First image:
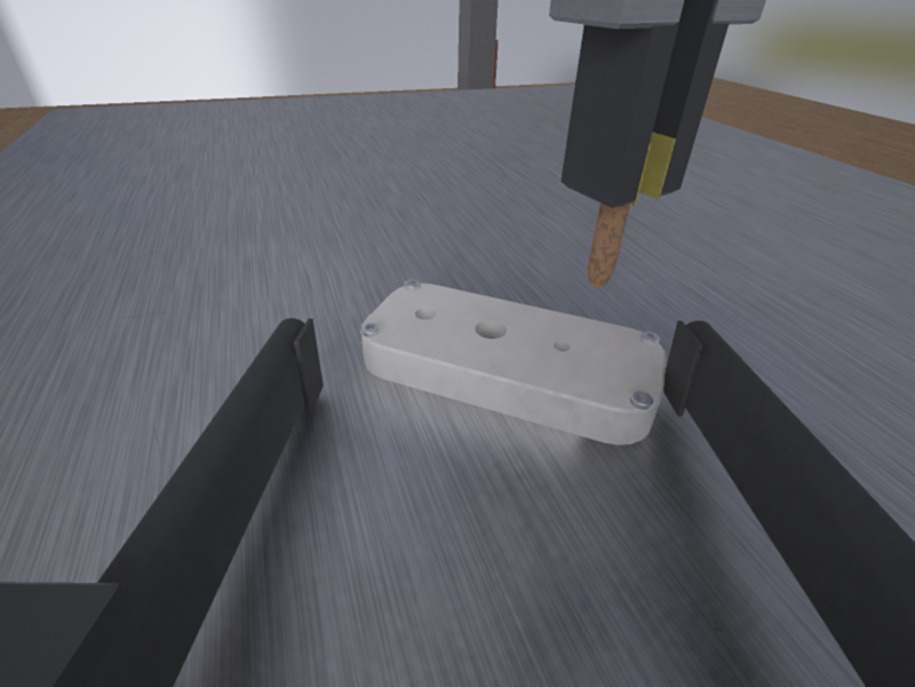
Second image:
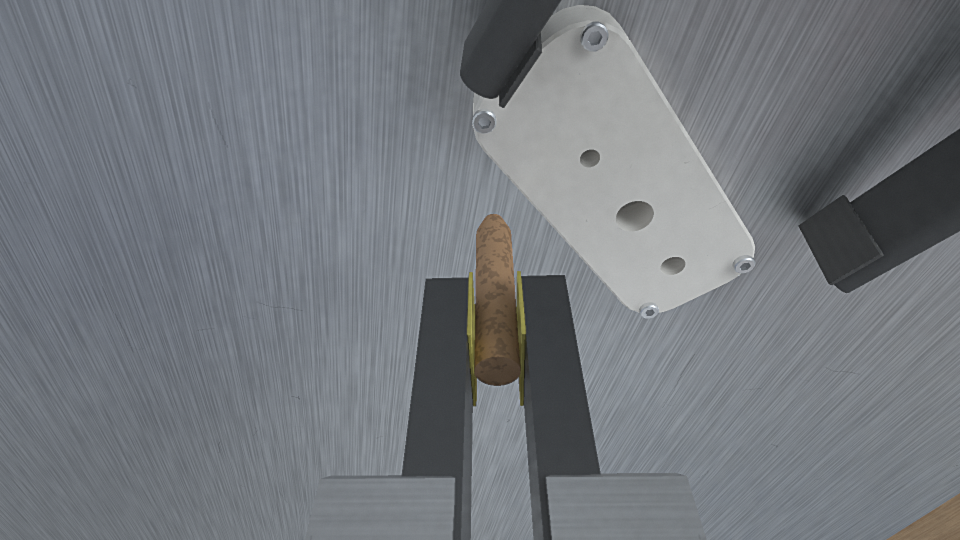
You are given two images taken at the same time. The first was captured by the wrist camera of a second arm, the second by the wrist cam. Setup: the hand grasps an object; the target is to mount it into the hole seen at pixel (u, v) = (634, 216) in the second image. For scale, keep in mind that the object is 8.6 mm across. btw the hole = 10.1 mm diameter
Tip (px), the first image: x=597, y=283
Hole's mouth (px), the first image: x=490, y=329
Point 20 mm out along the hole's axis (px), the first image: x=495, y=273
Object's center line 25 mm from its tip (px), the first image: x=613, y=211
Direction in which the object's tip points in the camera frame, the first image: [-0.02, 0.80, 0.60]
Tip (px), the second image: x=493, y=222
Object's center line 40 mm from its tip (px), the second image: x=496, y=341
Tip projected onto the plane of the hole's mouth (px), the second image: x=492, y=202
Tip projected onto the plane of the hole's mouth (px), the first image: x=592, y=306

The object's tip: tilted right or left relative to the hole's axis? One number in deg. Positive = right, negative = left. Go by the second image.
0

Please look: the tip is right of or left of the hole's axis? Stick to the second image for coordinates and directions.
Left

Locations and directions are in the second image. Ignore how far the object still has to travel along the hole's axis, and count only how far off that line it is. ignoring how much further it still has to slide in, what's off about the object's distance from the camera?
it's too close

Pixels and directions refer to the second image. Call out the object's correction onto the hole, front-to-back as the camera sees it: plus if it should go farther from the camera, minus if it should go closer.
+14.6 mm

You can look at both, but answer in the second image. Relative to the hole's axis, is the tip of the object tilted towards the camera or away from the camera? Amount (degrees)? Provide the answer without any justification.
0°

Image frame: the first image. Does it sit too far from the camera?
Yes.

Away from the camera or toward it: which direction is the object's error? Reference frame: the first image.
Away from the camera.
